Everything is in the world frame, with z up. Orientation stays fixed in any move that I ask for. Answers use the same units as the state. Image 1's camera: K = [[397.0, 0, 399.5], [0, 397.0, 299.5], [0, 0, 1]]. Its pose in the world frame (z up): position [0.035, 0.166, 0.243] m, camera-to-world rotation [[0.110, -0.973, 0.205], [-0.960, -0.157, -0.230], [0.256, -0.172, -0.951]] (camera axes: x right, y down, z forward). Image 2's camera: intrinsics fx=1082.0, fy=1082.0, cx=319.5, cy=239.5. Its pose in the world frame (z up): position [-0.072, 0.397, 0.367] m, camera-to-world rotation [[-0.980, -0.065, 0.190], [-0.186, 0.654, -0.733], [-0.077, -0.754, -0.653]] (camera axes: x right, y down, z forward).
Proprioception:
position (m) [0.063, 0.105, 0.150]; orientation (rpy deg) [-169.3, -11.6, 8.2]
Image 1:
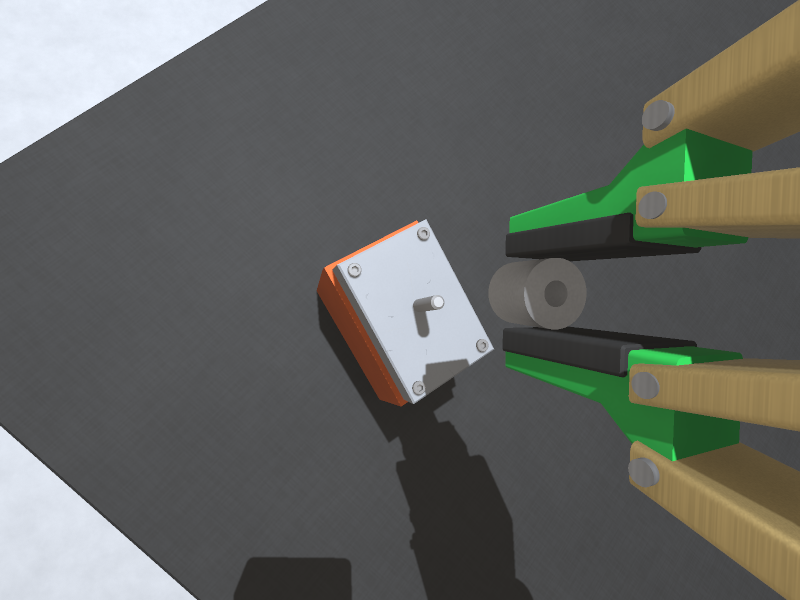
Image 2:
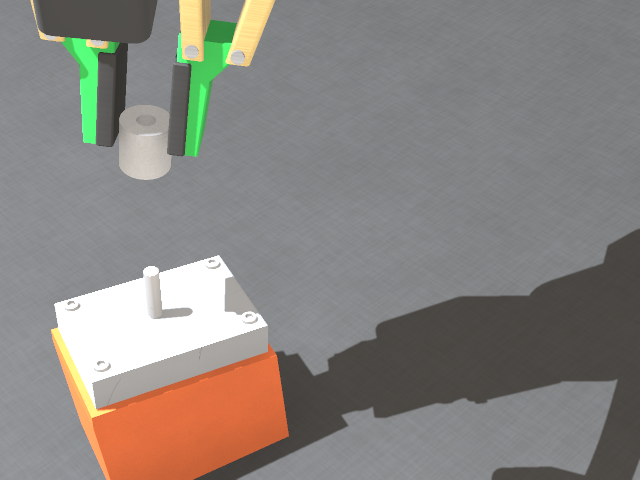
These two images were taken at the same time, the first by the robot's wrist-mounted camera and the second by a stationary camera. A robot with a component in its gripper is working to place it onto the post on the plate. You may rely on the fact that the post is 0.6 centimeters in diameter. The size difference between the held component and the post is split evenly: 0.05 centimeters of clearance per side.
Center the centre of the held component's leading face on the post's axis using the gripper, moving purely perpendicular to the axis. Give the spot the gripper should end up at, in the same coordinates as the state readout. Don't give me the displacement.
[0.062, 0.111, 0.150]

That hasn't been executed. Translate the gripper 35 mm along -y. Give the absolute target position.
[0.063, 0.070, 0.150]

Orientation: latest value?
[-169.3, -11.6, 8.2]
